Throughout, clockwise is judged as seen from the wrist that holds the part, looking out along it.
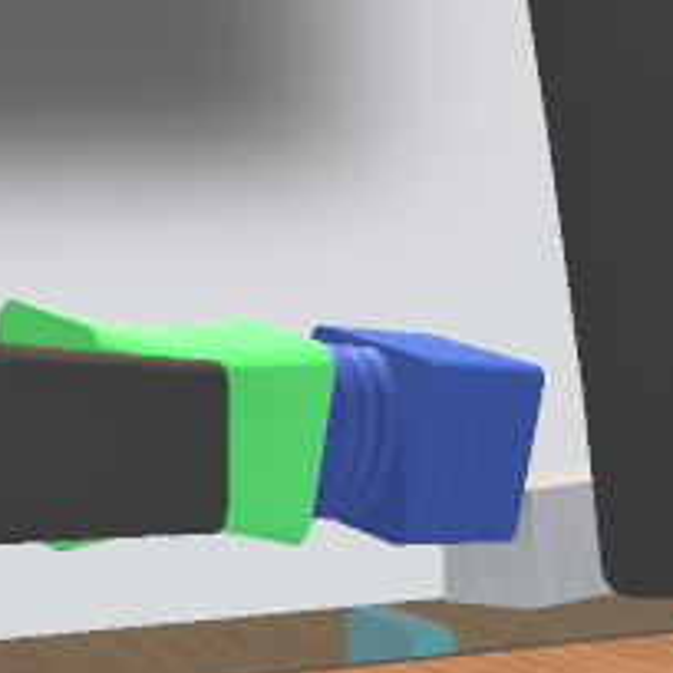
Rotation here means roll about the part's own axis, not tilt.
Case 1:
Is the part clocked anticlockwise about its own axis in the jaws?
no
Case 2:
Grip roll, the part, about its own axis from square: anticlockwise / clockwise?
clockwise
